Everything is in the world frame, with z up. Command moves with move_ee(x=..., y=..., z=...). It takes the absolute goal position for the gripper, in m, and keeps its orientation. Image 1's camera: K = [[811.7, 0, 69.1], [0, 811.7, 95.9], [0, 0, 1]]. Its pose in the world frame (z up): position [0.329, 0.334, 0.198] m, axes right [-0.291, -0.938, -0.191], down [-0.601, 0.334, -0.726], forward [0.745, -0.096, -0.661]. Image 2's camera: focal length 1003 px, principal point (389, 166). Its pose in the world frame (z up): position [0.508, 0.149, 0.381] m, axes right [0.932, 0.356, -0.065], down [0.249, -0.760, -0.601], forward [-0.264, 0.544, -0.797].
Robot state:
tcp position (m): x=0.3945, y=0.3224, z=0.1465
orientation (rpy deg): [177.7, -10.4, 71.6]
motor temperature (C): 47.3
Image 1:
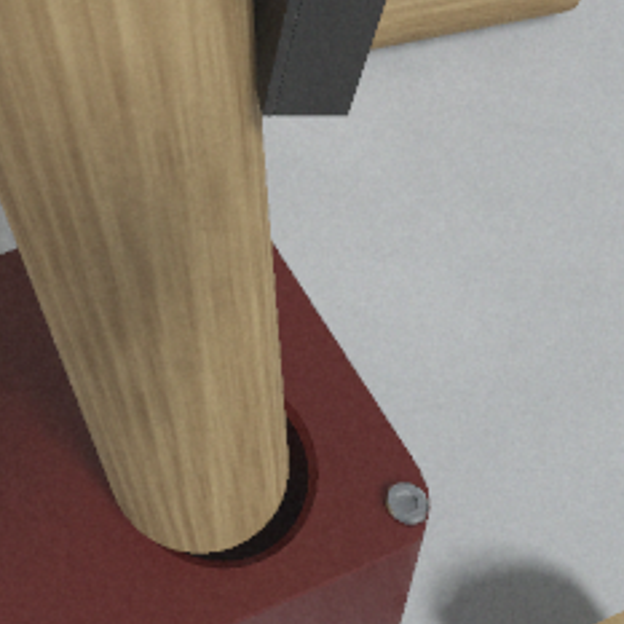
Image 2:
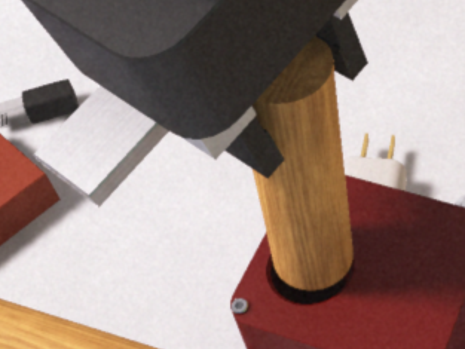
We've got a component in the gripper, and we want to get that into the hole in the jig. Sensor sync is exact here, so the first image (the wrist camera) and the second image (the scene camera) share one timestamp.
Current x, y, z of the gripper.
x=0.3945, y=0.3224, z=0.1465
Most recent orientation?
[177.7, -10.4, 71.6]
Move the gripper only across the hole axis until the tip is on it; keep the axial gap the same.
move_ee(x=0.3942, y=0.3192, z=0.1465)
